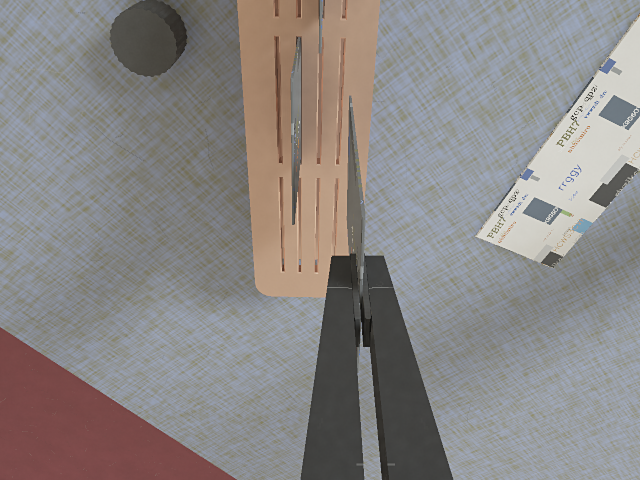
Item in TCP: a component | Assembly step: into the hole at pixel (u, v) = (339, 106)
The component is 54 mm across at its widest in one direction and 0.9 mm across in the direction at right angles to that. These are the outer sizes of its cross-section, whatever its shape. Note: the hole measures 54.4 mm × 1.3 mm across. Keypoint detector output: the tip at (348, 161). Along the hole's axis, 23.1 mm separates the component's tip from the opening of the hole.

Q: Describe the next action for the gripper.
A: Shift the component 2 mm to the left and 15 mm toward the viewer. Then slide it straight in.
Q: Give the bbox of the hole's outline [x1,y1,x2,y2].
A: [336, 41, 344, 162]
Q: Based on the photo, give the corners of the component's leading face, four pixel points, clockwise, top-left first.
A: (348, 99), (351, 98), (348, 216), (346, 216)
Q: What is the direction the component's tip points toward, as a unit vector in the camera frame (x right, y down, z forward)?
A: [0.00, -0.57, 0.82]
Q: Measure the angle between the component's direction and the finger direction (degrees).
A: 0°
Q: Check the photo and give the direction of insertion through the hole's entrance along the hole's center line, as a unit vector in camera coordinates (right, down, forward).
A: [0.00, -0.57, 0.82]
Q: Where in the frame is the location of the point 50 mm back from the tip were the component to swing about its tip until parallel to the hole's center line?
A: (354, 229)
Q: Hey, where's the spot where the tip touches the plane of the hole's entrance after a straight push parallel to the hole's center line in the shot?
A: (347, 138)
